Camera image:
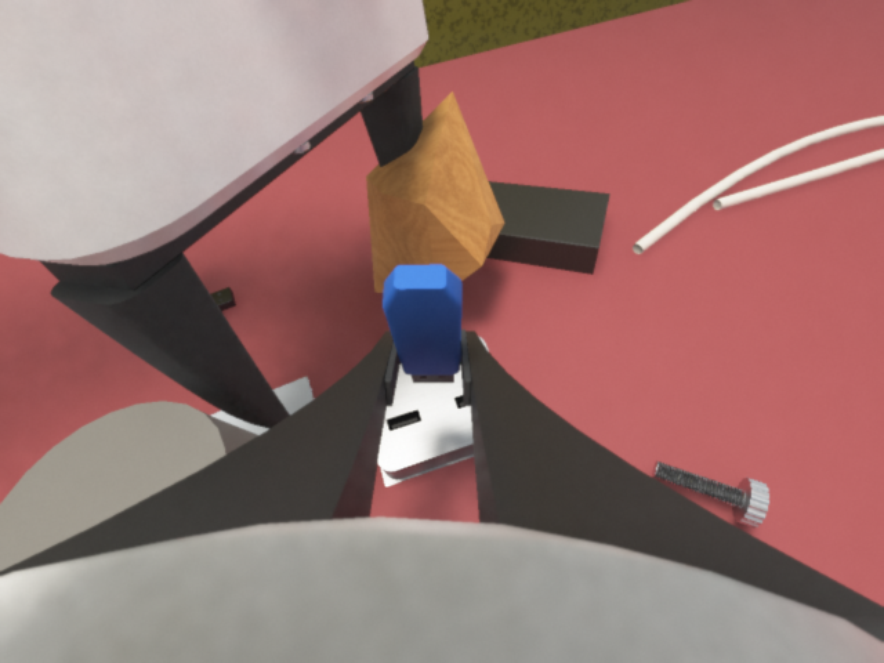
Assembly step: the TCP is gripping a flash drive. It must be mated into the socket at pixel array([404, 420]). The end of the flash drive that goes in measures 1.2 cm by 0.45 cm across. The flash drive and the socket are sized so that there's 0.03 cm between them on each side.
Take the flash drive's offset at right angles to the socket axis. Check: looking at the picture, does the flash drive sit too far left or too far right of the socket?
Too far right

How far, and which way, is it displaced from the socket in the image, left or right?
12.9 mm right

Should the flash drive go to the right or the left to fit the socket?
It should go to the left.

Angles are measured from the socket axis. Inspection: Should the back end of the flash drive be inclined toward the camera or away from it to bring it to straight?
The back end should be inclined 7° away from the camera.

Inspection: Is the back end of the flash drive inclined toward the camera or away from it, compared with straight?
The back end is inclined 7° toward the camera.

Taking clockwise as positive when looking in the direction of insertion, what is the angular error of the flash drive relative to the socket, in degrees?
18°

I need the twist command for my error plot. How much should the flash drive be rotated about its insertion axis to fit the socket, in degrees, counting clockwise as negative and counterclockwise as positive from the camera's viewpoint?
18°

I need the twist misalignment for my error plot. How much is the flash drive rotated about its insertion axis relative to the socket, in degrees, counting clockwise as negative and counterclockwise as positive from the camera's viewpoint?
-18°

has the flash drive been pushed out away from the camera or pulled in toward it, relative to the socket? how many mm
pulled in toward the camera, 4.0 mm

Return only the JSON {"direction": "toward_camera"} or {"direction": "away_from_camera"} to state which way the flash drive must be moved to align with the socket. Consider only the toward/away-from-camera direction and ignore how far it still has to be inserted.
{"direction": "away_from_camera"}
